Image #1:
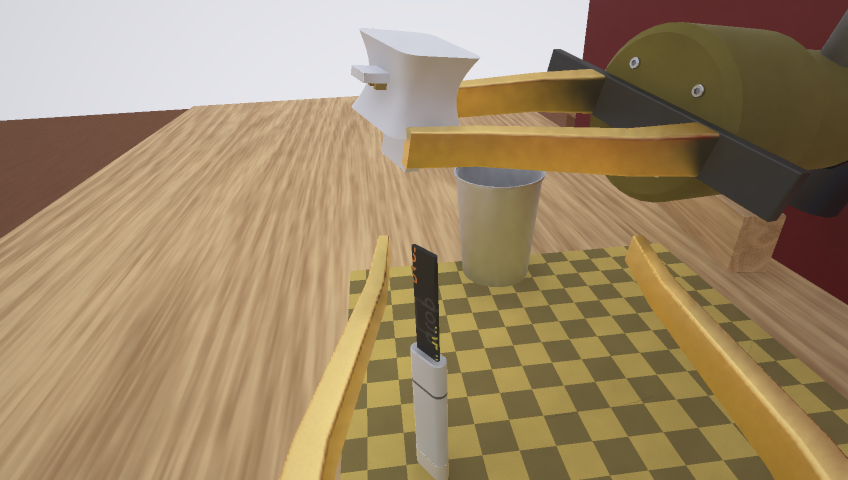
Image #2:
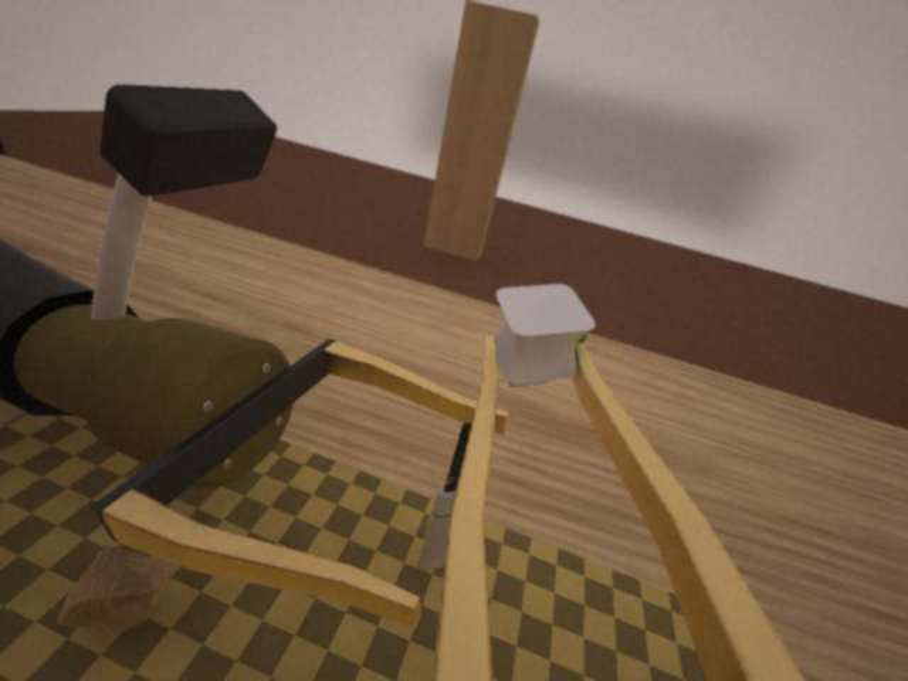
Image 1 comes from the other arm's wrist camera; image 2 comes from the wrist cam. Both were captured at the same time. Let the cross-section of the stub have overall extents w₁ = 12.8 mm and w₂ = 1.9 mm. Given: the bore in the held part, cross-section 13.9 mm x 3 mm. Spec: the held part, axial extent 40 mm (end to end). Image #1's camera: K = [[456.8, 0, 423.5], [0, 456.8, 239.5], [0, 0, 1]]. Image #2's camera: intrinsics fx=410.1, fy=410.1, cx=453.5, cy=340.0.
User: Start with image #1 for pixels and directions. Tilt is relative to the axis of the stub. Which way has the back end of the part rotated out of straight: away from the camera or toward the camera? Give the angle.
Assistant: Toward the camera, 5.6°
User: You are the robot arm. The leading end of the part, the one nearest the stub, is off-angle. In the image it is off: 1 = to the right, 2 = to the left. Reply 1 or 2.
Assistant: 2
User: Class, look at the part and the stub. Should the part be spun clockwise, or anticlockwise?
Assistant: anticlockwise
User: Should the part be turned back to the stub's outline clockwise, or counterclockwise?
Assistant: counterclockwise
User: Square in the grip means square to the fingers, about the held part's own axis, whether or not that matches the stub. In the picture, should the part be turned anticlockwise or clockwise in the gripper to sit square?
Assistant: clockwise
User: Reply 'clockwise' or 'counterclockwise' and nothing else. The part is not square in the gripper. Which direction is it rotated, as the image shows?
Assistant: counterclockwise
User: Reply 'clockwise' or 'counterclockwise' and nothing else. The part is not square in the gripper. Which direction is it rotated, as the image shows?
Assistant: counterclockwise
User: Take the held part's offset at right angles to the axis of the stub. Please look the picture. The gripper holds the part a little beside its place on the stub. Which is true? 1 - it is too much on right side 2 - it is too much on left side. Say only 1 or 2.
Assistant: 2
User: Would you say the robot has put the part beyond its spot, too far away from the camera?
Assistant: Yes
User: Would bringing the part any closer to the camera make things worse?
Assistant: No
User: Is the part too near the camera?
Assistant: No
